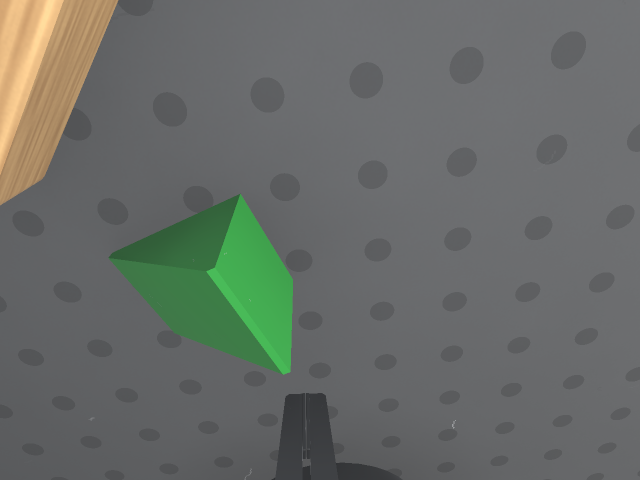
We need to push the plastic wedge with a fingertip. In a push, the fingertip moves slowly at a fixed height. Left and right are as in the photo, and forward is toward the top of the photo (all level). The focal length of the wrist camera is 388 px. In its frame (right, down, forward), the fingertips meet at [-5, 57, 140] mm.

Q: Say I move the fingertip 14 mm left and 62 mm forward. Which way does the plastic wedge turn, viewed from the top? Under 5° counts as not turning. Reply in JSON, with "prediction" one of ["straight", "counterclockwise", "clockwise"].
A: {"prediction": "counterclockwise"}
